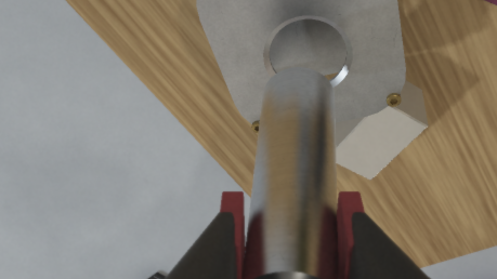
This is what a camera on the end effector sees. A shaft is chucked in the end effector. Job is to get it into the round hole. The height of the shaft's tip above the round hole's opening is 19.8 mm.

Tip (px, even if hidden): (298, 95)
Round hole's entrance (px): (307, 57)
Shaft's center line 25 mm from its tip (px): (296, 147)
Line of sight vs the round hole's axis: 33°
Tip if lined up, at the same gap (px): (306, 93)
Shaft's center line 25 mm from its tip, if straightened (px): (296, 148)
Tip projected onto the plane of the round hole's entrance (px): (300, 59)
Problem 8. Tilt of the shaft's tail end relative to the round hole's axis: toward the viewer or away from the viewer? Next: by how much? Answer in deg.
1° toward
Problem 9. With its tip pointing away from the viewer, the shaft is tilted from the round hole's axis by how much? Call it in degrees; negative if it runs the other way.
1
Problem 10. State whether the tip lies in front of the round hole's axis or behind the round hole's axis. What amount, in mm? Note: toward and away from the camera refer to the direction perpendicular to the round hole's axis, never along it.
0.7 mm behind
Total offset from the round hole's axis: 2.6 mm
